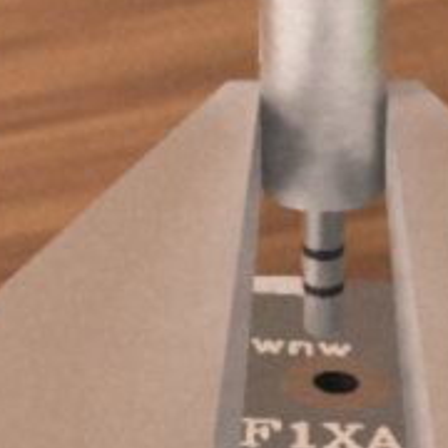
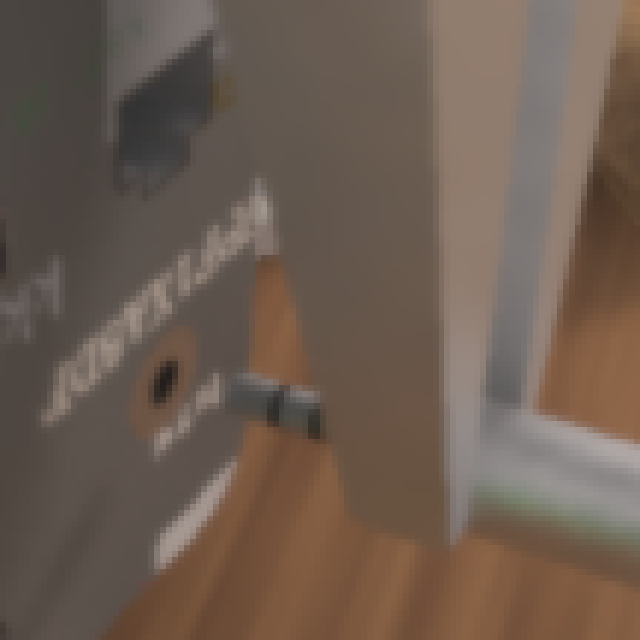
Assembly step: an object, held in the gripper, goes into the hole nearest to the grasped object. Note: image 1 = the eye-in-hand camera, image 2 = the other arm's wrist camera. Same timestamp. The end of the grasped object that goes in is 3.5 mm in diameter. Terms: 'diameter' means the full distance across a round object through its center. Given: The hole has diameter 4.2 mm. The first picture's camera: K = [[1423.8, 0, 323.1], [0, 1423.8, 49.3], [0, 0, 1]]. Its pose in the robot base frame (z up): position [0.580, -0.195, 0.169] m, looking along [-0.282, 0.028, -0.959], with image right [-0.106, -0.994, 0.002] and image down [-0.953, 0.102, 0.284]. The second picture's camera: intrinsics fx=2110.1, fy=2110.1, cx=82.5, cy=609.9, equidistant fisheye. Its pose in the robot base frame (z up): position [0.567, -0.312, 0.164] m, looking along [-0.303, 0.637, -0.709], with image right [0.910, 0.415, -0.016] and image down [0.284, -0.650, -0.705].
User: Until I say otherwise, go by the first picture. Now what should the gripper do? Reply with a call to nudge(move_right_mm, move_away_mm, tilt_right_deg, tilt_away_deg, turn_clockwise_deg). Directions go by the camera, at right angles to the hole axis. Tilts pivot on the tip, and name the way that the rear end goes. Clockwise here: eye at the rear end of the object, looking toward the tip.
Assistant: nudge(1.4, 0.6, 4, 4, 0)
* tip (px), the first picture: [323, 330]
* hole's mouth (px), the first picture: [335, 382]
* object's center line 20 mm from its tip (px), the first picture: [323, 117]
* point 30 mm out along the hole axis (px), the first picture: [360, 57]
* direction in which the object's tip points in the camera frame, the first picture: [0.00, 0.94, 0.34]
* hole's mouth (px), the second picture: [163, 382]
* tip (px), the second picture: [230, 391]
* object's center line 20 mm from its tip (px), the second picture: [462, 461]
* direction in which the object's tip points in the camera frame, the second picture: [-0.86, -0.31, 0.41]
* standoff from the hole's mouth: 5.3 mm
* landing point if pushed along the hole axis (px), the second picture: [173, 368]
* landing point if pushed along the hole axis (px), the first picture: [319, 385]
